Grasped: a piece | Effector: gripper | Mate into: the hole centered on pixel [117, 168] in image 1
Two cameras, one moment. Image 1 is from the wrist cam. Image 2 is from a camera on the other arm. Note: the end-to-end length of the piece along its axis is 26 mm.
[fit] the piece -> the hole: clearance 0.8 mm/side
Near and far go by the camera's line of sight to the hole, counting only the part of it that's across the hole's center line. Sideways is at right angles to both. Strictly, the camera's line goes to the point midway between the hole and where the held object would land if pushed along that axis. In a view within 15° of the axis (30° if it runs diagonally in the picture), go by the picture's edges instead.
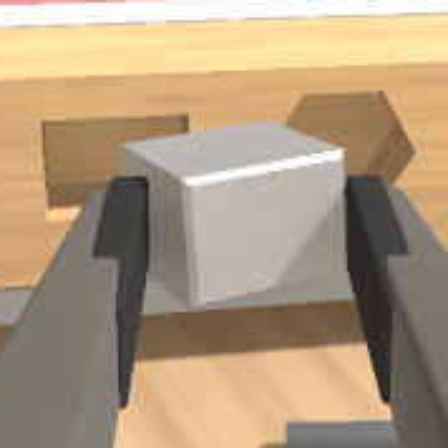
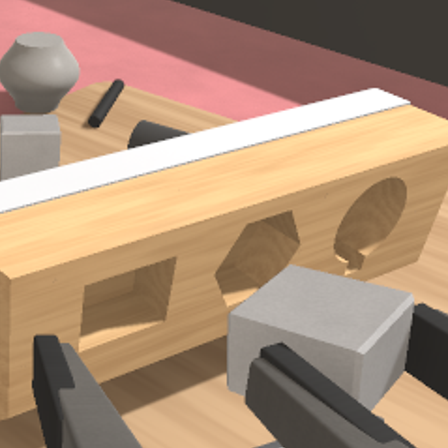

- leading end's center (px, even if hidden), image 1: x=197, y=187
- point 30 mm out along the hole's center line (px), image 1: x=124, y=251
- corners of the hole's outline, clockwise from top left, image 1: x=40, y=121, x=188, y=114, x=189, y=212, x=47, y=220
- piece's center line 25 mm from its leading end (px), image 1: x=268, y=228
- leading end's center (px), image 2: x=255, y=324
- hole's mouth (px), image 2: x=127, y=304
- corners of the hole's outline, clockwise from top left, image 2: x=84, y=285, x=177, y=255, x=165, y=320, x=78, y=352
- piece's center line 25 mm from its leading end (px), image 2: x=379, y=362
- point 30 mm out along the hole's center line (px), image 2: x=211, y=381
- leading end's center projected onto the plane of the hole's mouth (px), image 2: x=172, y=259
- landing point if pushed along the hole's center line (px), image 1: x=181, y=118
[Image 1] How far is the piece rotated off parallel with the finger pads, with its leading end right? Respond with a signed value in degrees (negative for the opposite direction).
-24.2
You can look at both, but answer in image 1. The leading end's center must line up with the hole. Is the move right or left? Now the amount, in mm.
left, 12.9 mm
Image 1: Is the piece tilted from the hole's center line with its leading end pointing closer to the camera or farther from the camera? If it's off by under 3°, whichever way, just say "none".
farther
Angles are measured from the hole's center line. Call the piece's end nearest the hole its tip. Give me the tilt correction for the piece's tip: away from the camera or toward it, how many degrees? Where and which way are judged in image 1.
Toward the camera, 10.2°
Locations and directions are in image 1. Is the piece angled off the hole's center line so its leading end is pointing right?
no
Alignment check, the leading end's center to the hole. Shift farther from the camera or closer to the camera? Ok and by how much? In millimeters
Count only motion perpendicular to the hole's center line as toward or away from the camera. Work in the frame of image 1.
farther, 7.8 mm
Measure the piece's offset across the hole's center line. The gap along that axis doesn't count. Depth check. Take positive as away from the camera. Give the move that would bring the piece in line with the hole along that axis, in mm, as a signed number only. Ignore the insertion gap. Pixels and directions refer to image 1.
+7.8
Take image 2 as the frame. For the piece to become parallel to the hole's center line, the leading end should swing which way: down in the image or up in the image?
up
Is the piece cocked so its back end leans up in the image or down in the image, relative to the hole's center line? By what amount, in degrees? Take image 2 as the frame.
up, 20.7°
